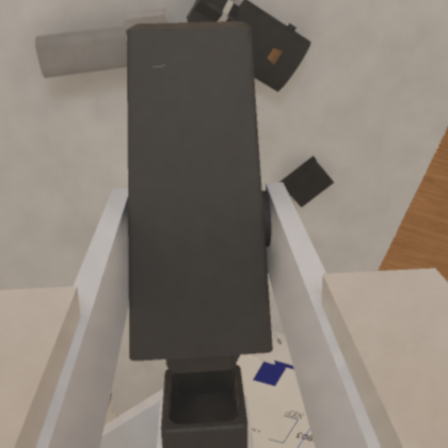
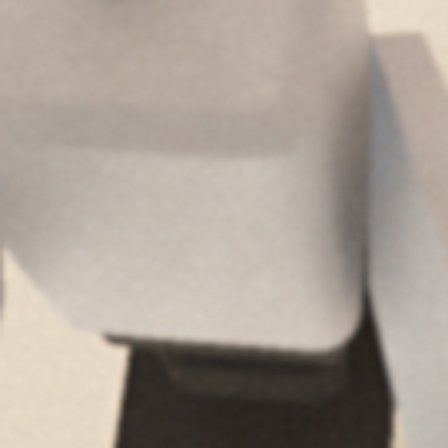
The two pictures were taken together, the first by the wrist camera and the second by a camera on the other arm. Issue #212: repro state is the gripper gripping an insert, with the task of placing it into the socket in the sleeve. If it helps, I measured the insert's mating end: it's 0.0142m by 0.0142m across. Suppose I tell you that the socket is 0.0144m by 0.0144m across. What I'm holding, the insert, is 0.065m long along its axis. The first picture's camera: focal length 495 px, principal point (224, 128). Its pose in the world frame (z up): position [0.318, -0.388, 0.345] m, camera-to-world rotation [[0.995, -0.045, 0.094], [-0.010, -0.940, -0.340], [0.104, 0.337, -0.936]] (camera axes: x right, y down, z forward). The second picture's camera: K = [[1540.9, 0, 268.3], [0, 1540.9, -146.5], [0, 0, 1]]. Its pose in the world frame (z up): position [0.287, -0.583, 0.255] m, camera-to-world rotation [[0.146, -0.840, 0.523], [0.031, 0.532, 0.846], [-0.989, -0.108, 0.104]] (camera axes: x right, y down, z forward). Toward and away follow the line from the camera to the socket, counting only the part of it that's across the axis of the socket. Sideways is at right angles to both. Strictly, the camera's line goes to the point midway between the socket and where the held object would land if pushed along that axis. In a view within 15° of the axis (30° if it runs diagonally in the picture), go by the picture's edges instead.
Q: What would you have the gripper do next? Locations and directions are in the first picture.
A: It's lined up and straight, so slide it straight in.
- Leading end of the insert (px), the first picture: (201, 347)
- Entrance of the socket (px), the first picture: (203, 394)
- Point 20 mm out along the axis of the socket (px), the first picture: (200, 312)
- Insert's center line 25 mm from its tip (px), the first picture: (197, 236)
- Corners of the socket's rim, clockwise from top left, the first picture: (170, 371), (234, 367), (240, 420), (167, 425)
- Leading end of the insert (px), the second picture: (254, 284)
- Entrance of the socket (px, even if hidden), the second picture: (235, 234)
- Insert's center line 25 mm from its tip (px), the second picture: (286, 368)
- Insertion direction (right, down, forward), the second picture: [-0.11, -0.54, -0.84]
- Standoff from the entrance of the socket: 11.6 mm
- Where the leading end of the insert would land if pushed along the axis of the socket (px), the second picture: (235, 234)
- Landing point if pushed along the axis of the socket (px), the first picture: (203, 394)
